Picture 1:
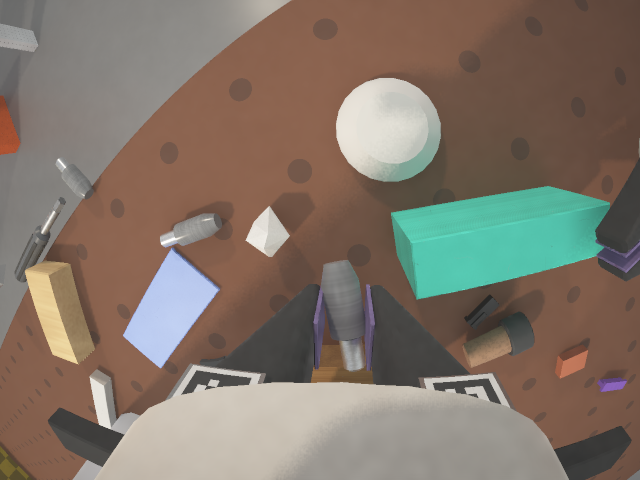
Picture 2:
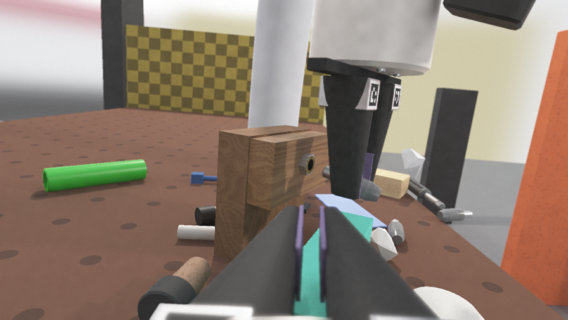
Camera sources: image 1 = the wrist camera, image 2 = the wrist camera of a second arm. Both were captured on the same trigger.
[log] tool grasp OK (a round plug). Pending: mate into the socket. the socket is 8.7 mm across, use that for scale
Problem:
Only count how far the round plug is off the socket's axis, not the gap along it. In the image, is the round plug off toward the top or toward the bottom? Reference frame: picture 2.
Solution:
Bottom

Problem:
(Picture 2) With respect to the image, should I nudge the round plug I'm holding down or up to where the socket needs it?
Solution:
up

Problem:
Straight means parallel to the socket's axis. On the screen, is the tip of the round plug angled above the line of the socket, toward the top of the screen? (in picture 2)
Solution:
Yes

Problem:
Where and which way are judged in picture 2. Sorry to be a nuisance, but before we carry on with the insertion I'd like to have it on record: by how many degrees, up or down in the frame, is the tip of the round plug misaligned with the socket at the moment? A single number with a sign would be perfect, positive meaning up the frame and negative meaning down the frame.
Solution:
+12°

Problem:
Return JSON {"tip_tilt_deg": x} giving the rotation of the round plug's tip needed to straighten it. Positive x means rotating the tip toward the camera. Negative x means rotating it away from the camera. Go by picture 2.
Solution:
{"tip_tilt_deg": -13}

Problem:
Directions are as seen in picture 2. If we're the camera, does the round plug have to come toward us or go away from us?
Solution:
away from us

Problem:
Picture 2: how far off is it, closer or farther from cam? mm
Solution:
closer, 8.7 mm

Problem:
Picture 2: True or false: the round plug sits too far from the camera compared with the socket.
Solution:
False
